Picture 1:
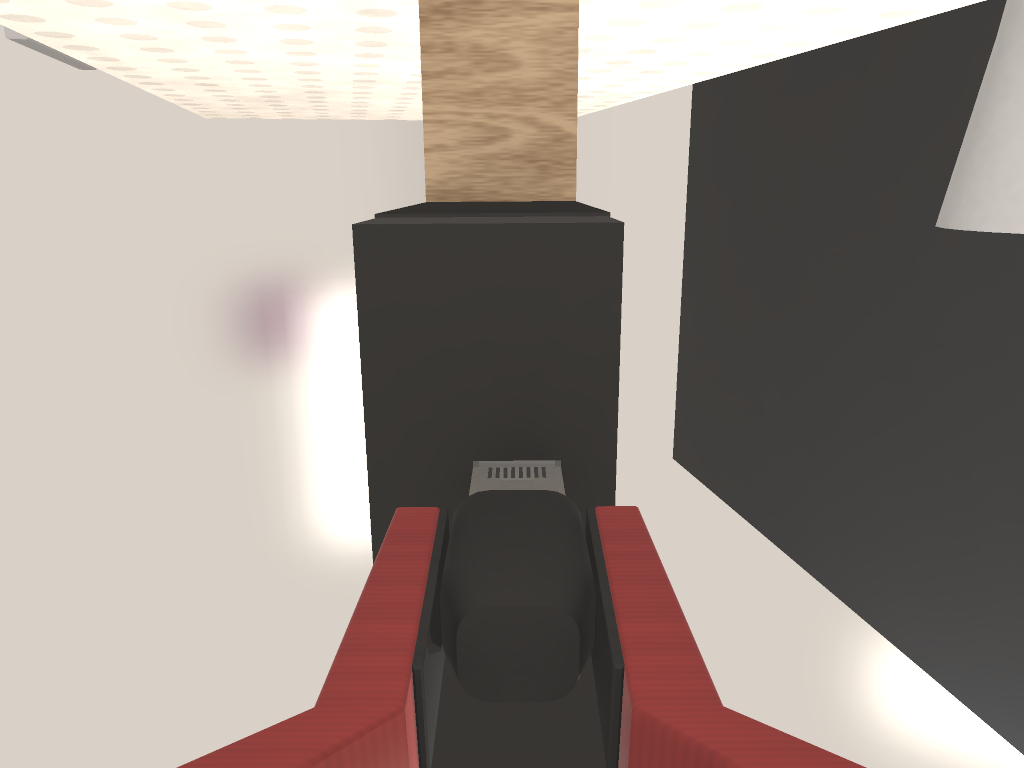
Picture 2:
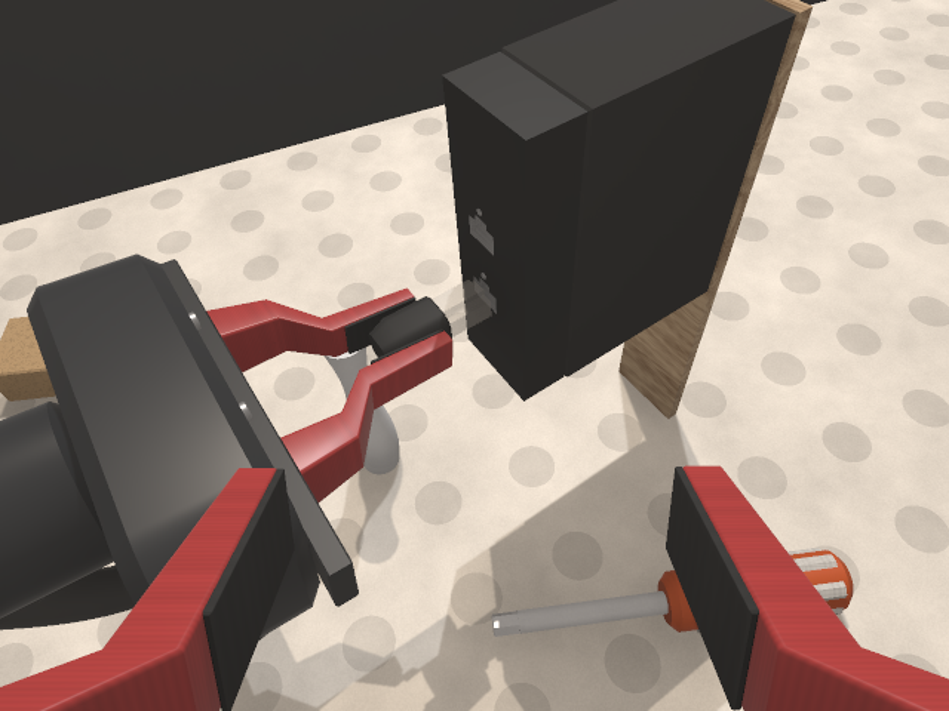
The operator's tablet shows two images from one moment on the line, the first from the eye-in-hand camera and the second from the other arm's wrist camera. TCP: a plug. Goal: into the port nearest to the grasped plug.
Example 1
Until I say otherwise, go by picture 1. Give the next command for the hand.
It's lined up and straight, so slide it straight in.
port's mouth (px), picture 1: (517, 484)
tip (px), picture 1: (517, 489)
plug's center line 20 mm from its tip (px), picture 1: (517, 563)
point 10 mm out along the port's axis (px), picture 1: (517, 516)
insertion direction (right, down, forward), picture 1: [0.00, -0.26, 0.96]
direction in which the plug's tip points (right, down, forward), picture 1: [0.00, -0.26, 0.96]
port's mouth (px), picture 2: (485, 294)
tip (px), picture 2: (480, 297)
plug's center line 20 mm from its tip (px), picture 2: (425, 327)
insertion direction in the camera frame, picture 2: [0.83, -0.47, 0.31]
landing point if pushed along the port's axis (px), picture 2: (485, 294)
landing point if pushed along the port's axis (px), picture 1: (517, 484)
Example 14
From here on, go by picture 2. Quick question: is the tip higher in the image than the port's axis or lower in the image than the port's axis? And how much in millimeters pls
0.0 mm
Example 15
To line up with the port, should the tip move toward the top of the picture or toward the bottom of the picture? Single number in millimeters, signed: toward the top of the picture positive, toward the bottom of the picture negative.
0.0
